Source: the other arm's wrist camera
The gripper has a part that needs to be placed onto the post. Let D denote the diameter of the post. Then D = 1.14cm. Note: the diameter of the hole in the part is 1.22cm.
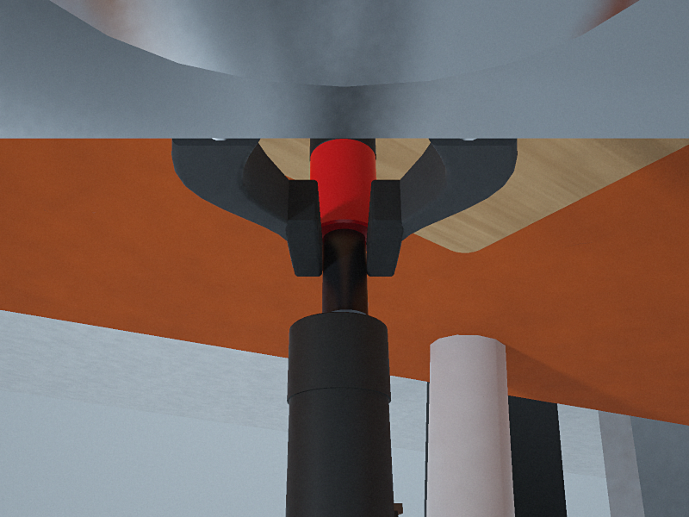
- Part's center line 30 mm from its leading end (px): (339, 465)
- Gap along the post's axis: 5 mm
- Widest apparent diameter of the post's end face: 46 px
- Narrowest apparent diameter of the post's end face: 18 px
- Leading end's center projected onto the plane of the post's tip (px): (338, 311)
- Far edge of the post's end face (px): (345, 327)
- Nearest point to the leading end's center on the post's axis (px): (345, 336)
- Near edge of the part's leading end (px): (337, 311)
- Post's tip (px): (345, 318)
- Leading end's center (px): (338, 330)

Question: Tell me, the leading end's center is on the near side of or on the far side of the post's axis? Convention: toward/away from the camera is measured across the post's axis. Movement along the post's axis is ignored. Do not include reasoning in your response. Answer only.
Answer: Near side

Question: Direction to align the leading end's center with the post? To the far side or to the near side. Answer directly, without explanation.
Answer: Far side
